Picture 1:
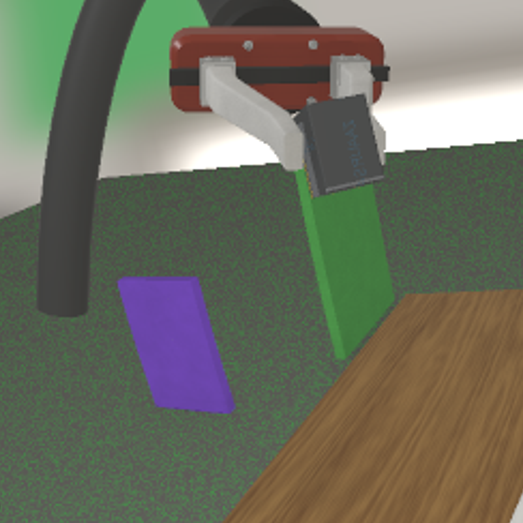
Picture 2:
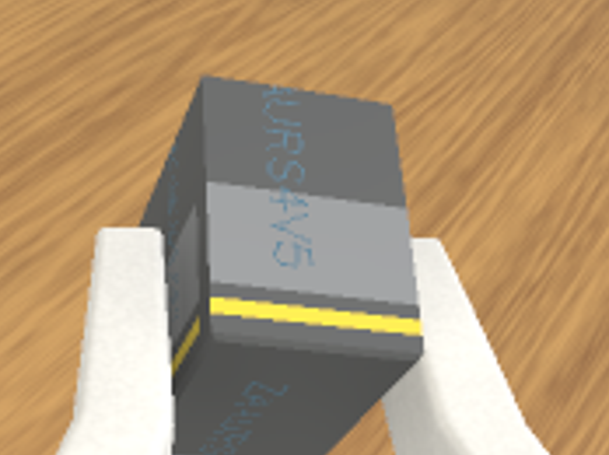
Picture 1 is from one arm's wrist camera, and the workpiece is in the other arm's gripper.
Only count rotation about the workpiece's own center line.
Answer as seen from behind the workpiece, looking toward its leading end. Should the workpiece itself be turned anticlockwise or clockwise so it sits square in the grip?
Anticlockwise
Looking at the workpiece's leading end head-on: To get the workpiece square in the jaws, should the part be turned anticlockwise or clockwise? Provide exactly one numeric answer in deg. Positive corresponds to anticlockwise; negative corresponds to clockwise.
-9
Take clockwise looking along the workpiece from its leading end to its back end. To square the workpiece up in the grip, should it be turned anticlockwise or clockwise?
Clockwise
